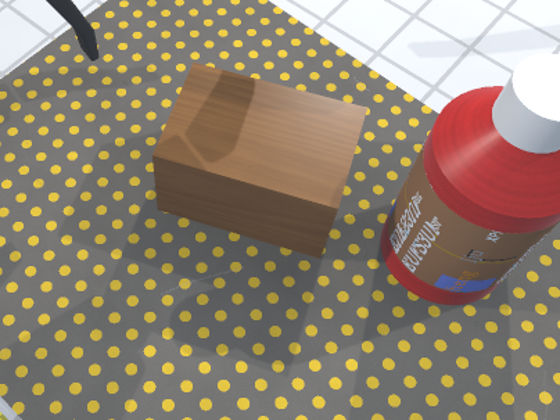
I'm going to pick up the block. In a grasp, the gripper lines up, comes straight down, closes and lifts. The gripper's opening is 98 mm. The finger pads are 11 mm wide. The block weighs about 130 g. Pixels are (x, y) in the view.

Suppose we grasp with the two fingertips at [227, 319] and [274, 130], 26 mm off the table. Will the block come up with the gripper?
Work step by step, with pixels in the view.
Way in: a finger hits the block at [269, 94].
Answer: No
